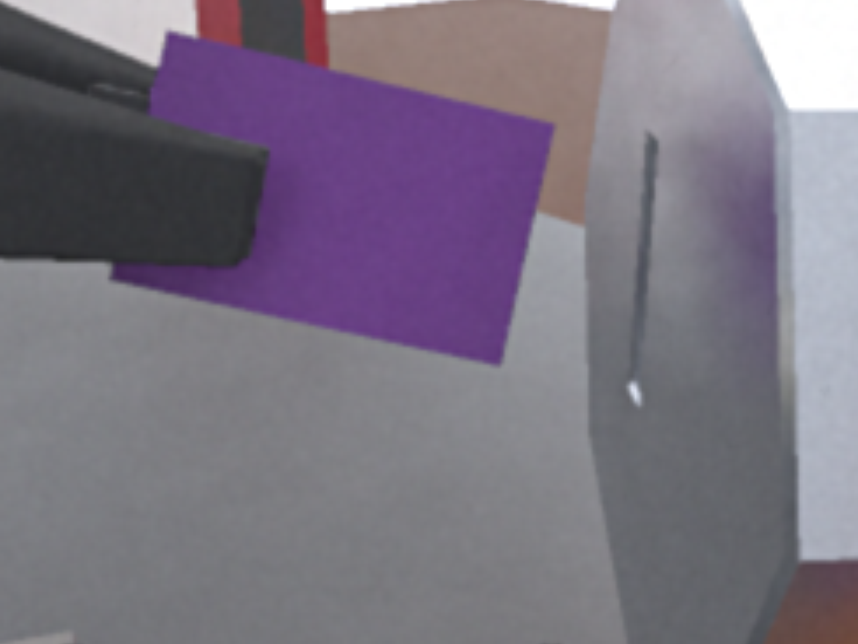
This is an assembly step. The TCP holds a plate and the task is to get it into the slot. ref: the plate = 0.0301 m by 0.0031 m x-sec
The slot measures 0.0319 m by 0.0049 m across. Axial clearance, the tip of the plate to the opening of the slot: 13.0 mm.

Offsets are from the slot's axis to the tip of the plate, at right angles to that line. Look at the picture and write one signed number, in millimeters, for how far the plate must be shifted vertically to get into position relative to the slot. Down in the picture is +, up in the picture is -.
+3.3 mm

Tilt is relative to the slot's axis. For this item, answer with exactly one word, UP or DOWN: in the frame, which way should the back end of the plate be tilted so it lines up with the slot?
DOWN

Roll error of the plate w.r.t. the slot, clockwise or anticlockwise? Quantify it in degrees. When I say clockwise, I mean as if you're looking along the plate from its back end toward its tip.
22° anticlockwise

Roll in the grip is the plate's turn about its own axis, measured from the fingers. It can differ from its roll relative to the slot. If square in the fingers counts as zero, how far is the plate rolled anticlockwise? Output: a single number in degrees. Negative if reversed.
22

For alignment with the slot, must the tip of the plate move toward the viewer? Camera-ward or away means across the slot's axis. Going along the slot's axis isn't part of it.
Yes

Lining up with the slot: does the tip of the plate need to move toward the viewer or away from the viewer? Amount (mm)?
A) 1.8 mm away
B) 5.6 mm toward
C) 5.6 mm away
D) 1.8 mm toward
B
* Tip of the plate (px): (527, 245)
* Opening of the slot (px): (642, 271)
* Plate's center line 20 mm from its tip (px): (365, 208)
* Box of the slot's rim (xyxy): [629, 134, 656, 400]
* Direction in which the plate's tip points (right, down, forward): [0.97, 0.22, 0.10]
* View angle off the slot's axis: 77°
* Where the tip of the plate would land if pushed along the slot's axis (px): (631, 244)
